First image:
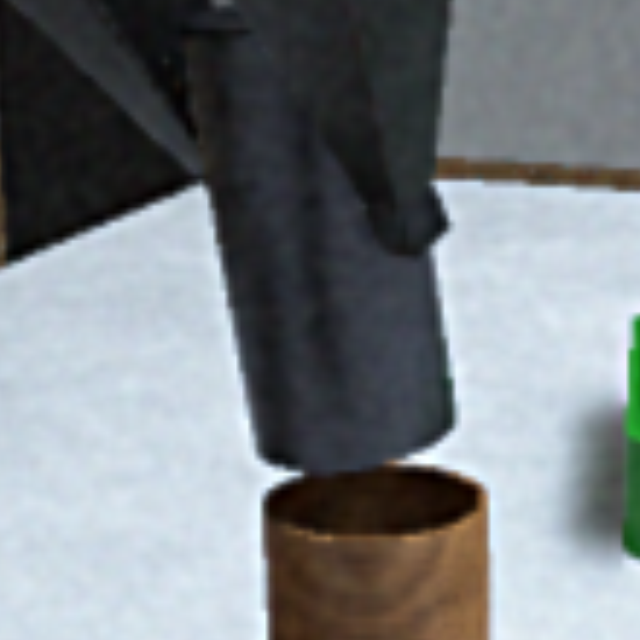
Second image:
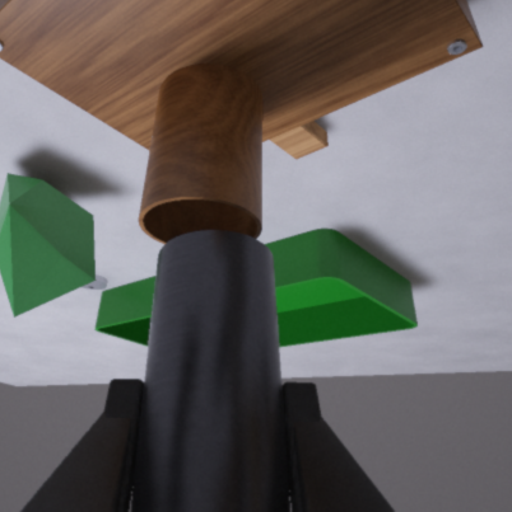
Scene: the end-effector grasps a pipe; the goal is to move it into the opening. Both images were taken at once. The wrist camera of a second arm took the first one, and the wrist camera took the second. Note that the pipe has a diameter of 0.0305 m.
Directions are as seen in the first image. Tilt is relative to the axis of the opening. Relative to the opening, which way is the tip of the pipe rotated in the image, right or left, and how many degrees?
Right, 7 degrees
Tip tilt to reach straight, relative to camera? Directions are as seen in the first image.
3° toward the camera.
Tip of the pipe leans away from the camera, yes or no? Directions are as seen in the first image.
Yes
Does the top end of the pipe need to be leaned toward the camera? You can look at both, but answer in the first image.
No
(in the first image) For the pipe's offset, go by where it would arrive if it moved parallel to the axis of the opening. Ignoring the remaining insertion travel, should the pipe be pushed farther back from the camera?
No.
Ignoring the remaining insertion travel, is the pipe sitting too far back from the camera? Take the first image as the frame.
Yes.
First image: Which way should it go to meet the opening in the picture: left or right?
Right
